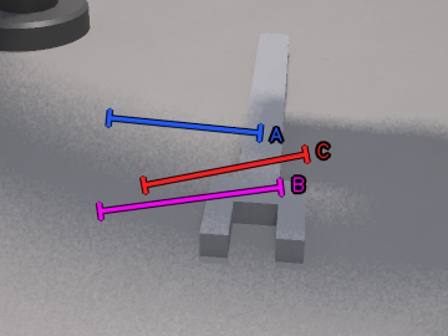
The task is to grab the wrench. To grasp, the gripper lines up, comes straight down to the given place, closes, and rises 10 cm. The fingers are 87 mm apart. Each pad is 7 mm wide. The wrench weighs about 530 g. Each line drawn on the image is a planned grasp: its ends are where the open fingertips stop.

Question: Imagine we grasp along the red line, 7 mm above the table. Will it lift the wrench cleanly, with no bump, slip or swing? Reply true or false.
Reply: false
